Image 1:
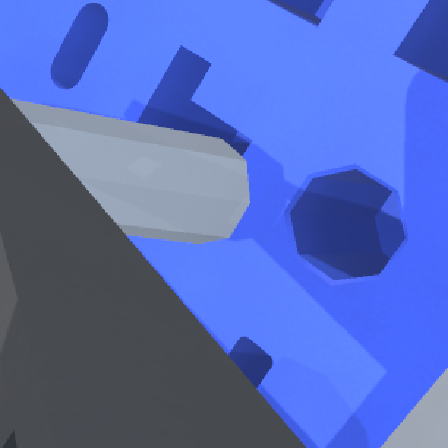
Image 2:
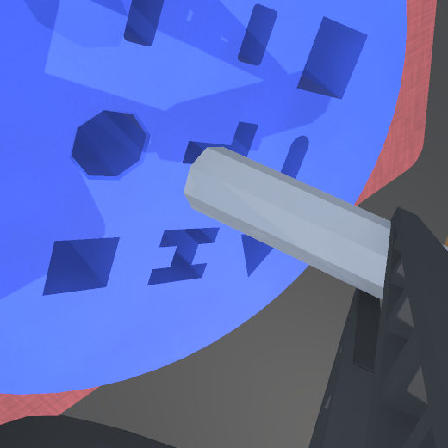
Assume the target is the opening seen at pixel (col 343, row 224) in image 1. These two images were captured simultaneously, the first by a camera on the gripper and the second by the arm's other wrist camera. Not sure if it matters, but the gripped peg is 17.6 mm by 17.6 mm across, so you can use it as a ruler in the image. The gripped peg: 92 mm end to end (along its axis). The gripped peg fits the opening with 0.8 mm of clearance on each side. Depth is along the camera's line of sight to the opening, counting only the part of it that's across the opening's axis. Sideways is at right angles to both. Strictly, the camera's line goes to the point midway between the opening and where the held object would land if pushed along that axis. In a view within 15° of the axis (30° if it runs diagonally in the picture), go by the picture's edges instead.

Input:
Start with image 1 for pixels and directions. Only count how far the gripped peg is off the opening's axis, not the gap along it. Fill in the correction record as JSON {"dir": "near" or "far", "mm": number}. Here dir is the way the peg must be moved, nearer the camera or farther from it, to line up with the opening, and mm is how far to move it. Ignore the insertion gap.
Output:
{"dir": "near", "mm": 14.1}

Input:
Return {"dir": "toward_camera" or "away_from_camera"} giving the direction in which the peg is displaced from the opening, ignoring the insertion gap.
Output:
{"dir": "away_from_camera"}

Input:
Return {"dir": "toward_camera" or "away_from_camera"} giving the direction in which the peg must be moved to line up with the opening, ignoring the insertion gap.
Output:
{"dir": "toward_camera"}

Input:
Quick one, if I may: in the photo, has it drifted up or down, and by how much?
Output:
Up, 4.5 mm

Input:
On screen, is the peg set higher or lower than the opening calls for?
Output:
higher

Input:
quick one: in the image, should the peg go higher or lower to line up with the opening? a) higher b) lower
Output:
b

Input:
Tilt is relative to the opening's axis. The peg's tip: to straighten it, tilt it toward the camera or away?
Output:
Away, by 18°.

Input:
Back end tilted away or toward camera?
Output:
away

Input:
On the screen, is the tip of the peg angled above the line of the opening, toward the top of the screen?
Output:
No

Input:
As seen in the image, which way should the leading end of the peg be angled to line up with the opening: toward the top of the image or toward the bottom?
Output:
top
